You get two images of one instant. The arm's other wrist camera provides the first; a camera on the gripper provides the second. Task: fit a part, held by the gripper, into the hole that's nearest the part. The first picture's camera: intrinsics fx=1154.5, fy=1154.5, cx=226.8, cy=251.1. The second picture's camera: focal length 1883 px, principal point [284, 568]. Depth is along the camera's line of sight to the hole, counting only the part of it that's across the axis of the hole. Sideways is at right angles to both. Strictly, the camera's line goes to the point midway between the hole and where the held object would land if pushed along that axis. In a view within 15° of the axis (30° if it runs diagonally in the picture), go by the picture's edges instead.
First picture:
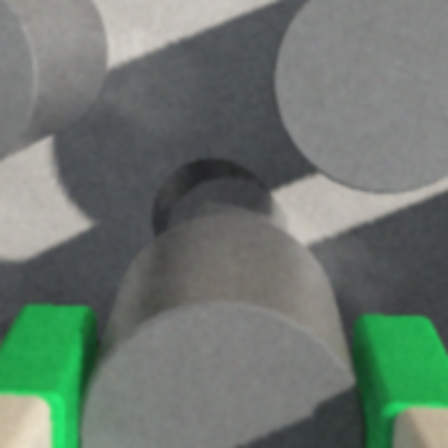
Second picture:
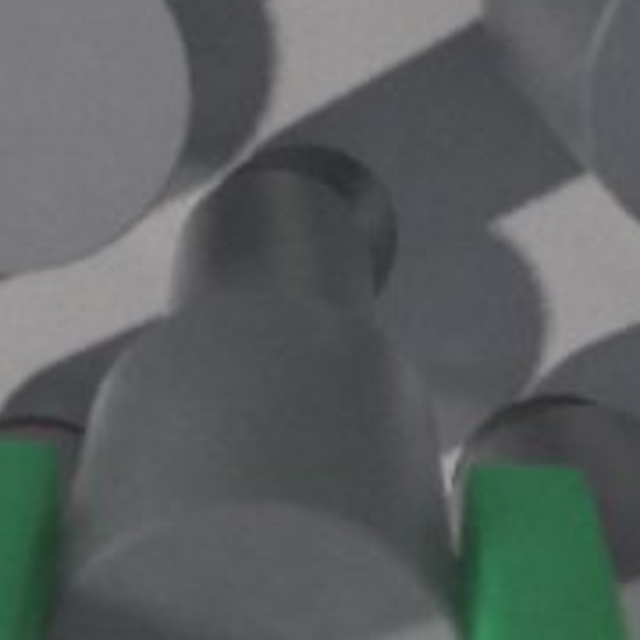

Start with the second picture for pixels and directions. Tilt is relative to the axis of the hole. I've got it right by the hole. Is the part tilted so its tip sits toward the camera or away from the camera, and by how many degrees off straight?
Tip away from the camera, 4°
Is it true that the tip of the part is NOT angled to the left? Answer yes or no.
yes
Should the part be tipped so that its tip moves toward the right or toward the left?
Its tip should move toward the left.
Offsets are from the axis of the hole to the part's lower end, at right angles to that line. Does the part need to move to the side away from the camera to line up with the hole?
Yes
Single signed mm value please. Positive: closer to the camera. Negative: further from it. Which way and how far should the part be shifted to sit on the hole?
-2
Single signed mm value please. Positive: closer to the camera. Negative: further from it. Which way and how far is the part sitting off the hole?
2
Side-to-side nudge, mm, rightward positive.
3 mm
